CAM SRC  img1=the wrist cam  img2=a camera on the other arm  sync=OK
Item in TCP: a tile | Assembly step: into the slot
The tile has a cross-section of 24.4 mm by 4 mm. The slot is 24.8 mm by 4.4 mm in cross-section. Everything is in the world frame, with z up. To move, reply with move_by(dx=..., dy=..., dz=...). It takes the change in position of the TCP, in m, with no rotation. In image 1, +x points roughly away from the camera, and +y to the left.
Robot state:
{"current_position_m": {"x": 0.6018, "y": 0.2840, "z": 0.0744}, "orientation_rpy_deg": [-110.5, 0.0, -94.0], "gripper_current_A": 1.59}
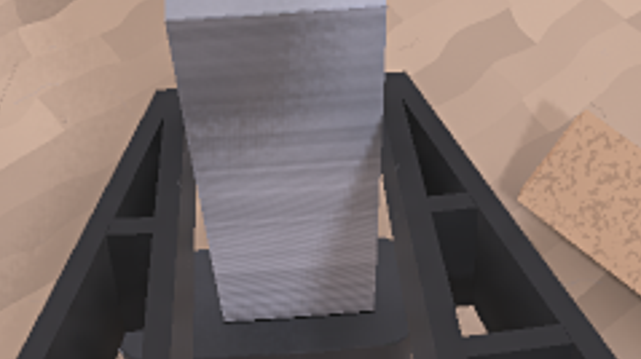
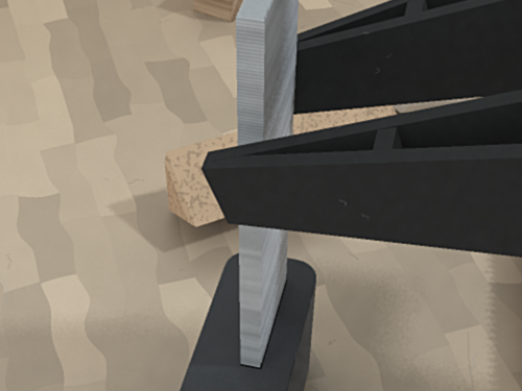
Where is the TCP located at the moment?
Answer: {"x": 0.6018, "y": 0.2840, "z": 0.0744}
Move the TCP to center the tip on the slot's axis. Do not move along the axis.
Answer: move_by(dx=-0.0001, dy=0.0000, dz=0.0000)
